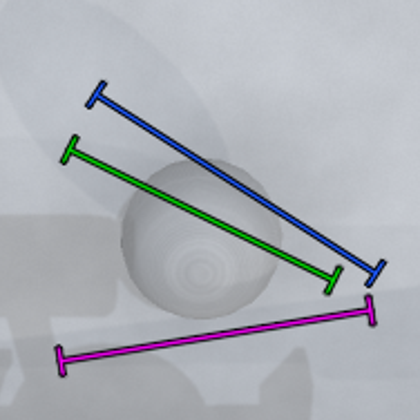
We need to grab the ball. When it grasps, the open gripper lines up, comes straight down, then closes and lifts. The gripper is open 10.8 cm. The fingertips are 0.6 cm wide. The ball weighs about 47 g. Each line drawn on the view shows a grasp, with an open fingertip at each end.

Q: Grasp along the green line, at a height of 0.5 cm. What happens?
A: It's held firmly, and lifts cleanly.
